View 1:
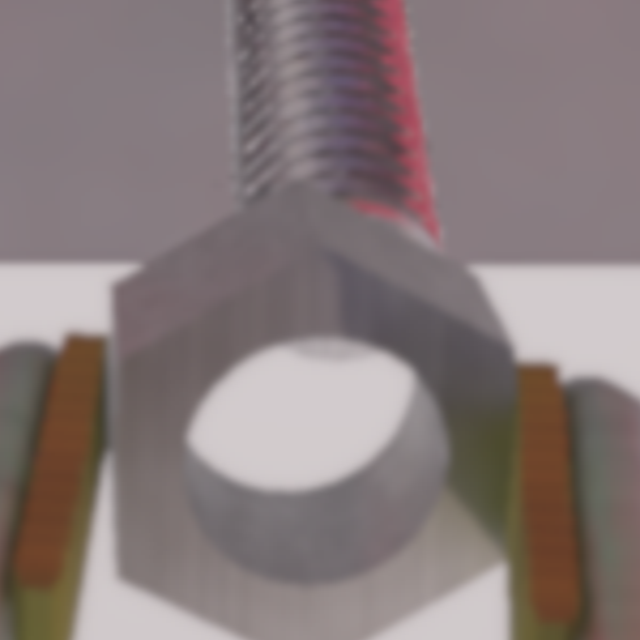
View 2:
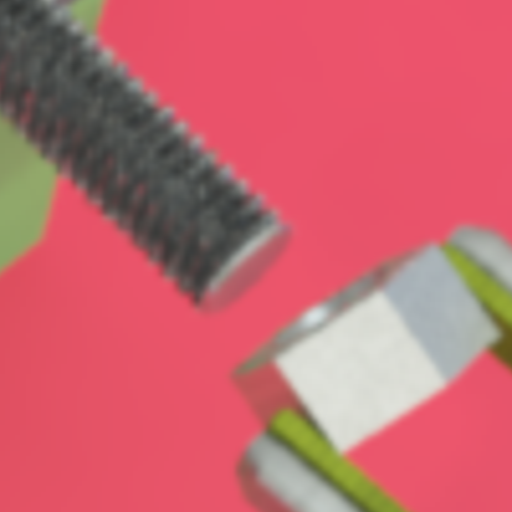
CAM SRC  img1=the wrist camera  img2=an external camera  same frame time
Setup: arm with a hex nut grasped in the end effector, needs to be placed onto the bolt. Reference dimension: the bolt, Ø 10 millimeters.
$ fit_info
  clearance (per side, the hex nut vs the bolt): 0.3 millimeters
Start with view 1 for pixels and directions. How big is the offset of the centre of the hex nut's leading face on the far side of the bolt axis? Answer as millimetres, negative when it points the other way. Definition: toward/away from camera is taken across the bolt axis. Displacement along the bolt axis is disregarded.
-0.3
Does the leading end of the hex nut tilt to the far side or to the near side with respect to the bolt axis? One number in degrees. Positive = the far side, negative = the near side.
19
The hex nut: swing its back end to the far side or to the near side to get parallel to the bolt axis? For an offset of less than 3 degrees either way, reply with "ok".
far side
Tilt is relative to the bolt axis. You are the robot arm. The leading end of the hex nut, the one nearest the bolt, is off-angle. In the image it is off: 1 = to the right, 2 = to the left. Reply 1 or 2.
2
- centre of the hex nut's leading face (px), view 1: x=292, y=376
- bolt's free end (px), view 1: x=342, y=288
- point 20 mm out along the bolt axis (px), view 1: x=374, y=635
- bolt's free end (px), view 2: x=249, y=272
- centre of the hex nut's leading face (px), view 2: x=329, y=307
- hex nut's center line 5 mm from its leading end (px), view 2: x=368, y=363
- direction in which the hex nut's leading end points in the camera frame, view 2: [-0.56, -0.82, 0.12]
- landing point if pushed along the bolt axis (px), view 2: x=273, y=252
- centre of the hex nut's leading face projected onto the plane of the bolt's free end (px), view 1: x=287, y=287
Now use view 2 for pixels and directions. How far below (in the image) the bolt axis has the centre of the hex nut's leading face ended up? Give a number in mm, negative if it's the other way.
-2.3
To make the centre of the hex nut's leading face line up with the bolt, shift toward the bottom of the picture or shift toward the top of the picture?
down
